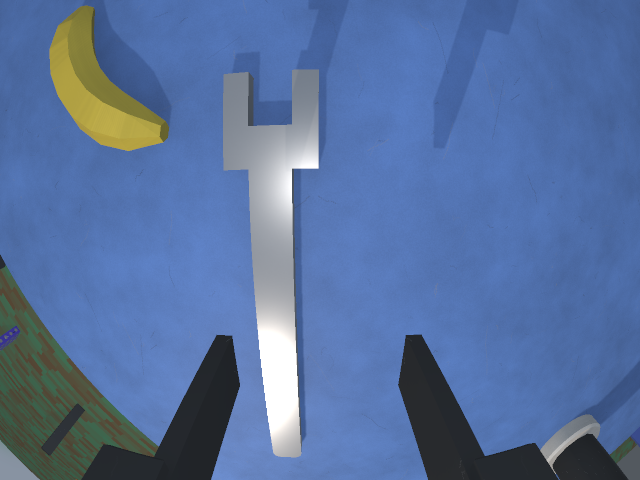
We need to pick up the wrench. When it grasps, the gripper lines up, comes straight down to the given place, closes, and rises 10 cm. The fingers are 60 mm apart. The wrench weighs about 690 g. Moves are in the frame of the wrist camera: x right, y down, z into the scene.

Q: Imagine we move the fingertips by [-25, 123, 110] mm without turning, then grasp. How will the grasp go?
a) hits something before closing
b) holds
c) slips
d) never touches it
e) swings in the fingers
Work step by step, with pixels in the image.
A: Open fingertips: [252, 444] and [326, 447]
Their height above the table: 5 mm
Way in: clear.
The fingers overlap it by 8 mm from their tips.
Width at the pads: 21 mm
Once gripped, the pads press on it head-on.
Weight: about 690 g
Center of mass: [275, 292], 140 mm horizontally from the middle of where it's gripped
That's more twist than the pads can resist.
Answer: e

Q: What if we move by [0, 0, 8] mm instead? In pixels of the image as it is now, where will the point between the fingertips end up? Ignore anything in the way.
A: [319, 356]

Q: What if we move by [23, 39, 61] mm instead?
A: [360, 385]

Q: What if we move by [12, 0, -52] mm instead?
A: [376, 454]

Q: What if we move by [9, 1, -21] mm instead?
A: [348, 394]

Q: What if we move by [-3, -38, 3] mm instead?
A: [310, 257]

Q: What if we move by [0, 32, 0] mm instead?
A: [319, 436]
